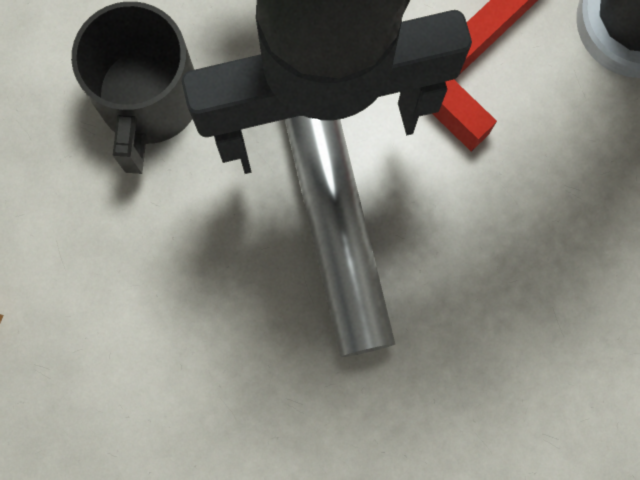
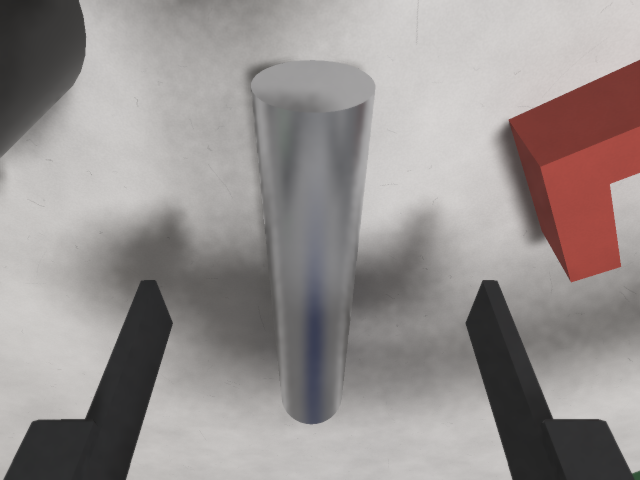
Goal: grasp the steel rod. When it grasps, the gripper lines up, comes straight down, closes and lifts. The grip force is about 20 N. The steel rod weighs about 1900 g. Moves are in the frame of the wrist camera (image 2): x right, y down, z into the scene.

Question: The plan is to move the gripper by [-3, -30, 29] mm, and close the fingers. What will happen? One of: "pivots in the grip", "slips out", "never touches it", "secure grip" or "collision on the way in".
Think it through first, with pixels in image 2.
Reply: Open fingertips: [184, 217] and [439, 217]
Their height above the table: 15 mm
Way in: clear.
The fingers overlap it by 24 mm from their tips.
Width at the pads: 38 mm
Once gripped, the pads press on it head-on.
Weight: about 1900 g
Center of mass: [312, 292], 42 mm horizontally from the middle of where it's gripped
That's more twist than the pads can resist.
Answer: pivots in the grip

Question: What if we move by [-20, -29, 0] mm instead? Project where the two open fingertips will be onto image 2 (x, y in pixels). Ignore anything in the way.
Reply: [108, 217] and [415, 217]

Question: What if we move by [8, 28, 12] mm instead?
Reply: [198, 372] and [482, 371]
